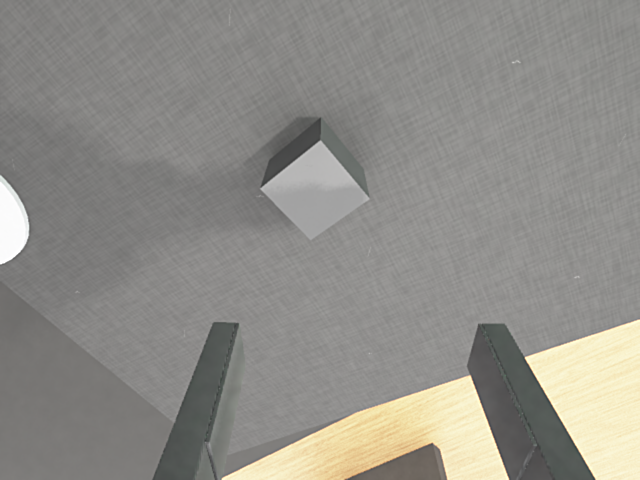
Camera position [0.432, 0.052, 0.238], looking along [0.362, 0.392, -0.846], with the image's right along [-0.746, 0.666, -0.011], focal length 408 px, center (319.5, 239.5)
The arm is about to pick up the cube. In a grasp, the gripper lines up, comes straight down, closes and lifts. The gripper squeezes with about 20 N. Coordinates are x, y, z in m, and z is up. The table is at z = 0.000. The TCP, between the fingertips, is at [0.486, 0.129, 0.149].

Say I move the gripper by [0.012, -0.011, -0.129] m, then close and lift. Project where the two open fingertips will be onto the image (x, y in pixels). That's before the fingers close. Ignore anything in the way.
[252, 176] and [374, 176]

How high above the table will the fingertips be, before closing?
0.021 m

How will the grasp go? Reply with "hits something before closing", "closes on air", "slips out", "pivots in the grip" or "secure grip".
secure grip
